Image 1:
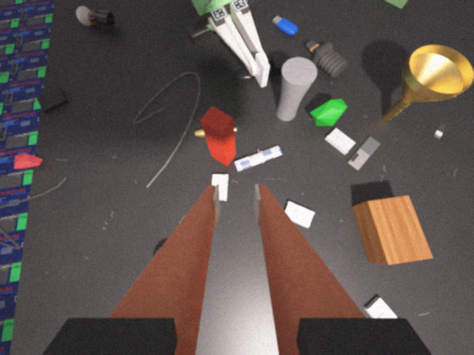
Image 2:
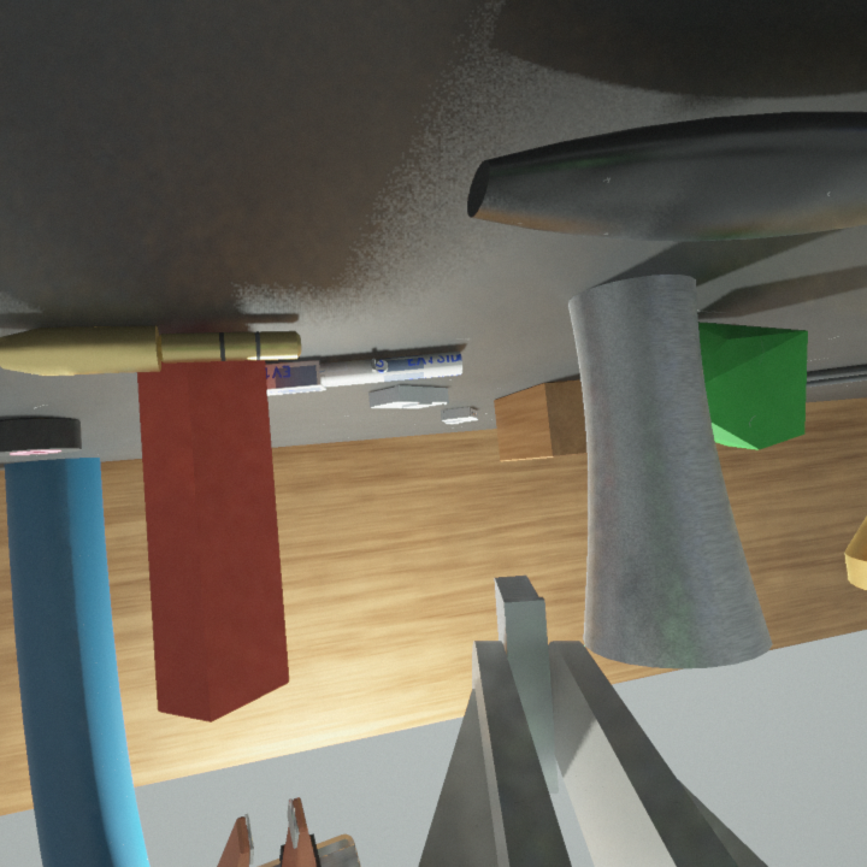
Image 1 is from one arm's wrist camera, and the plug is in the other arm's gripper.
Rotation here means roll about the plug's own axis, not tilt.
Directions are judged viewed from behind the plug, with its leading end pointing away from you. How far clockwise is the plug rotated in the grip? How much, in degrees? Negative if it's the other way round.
-4

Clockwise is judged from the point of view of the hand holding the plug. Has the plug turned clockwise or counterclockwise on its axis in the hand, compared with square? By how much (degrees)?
counterclockwise, 4 deg

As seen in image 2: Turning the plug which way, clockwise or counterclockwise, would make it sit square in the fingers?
clockwise

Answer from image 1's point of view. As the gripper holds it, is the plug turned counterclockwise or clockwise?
clockwise
